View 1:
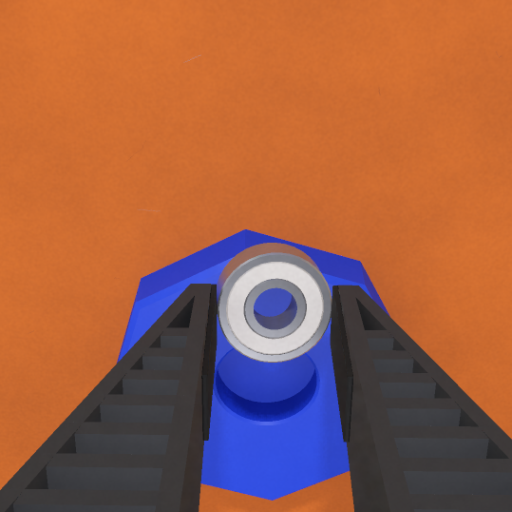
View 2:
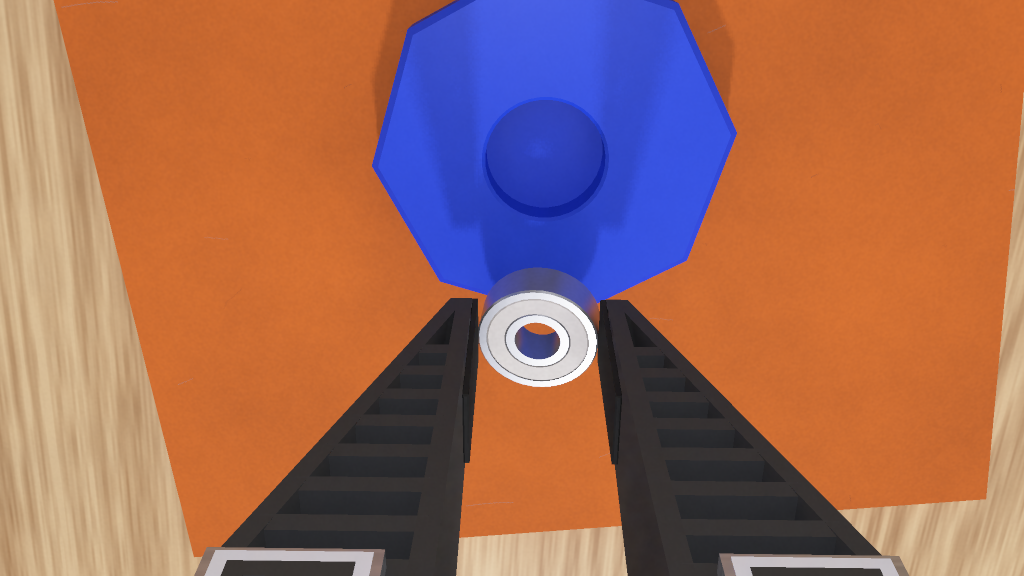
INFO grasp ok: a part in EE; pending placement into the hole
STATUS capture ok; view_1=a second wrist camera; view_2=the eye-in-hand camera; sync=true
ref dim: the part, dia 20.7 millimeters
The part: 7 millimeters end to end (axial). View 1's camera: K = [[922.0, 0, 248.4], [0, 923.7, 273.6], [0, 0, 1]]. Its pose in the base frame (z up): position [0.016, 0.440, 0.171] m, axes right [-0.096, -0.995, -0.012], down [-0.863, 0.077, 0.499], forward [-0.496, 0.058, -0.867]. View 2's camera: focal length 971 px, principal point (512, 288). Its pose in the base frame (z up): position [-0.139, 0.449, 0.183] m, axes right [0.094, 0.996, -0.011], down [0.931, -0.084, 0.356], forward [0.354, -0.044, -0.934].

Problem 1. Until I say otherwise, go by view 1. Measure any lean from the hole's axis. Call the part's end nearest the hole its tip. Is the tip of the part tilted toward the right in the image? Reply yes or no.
no
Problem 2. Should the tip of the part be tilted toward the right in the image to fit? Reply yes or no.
yes
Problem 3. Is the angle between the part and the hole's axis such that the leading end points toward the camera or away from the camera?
Away
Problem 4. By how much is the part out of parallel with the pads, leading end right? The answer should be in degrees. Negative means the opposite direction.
-6
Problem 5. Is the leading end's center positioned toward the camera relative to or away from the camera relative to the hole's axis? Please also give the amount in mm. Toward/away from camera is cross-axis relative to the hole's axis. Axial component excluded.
26 mm toward
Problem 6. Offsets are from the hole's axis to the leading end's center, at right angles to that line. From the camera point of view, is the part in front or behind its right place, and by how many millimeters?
In front, 26 mm
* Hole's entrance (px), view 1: (266, 383)
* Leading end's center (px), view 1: (270, 296)
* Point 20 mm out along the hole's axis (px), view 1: (266, 447)
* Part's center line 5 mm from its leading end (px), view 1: (273, 305)
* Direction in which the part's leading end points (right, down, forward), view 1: [-0.09, -0.29, 0.95]
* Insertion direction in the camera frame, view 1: [0.01, -0.50, 0.87]
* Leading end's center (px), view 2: (541, 316)
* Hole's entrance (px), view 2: (545, 160)
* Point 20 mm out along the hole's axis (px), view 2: (548, 190)
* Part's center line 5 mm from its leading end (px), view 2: (538, 333)
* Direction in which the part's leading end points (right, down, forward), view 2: [0.12, -0.56, 0.82]
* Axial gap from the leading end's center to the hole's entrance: 8 mm
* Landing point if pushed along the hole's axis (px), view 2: (540, 299)
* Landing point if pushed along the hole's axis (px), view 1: (270, 274)
